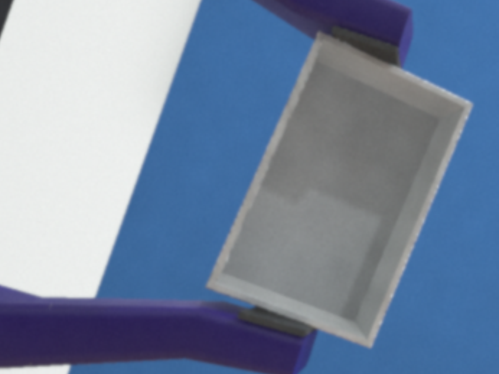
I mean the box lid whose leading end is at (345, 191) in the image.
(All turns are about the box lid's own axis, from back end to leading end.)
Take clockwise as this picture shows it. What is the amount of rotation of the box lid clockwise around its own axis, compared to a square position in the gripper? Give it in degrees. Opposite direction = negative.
5
